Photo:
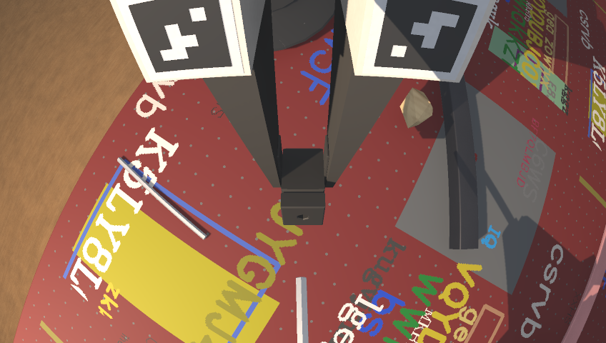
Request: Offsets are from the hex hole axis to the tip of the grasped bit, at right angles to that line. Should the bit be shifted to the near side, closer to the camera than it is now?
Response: No
